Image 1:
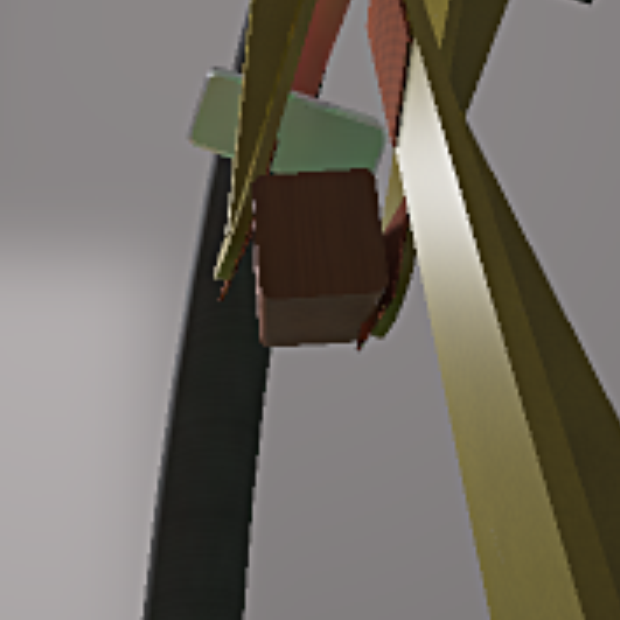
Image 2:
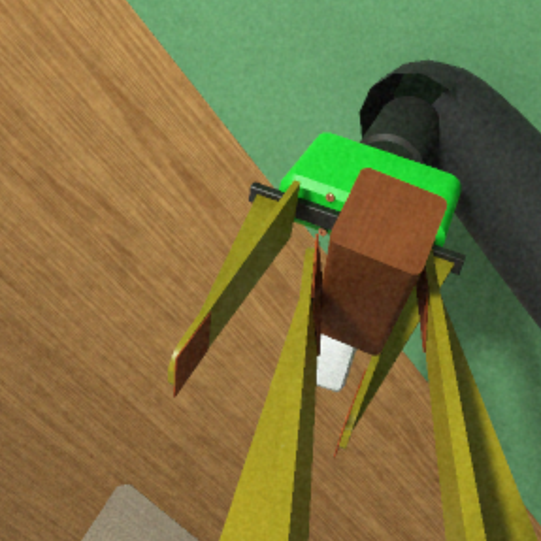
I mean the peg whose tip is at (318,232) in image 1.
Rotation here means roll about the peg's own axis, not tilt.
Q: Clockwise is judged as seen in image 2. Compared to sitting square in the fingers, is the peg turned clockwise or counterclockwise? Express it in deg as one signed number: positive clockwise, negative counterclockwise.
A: +22
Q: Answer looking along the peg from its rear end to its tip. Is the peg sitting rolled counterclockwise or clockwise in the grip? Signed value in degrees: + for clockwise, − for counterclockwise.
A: +22
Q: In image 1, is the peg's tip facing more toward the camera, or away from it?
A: toward
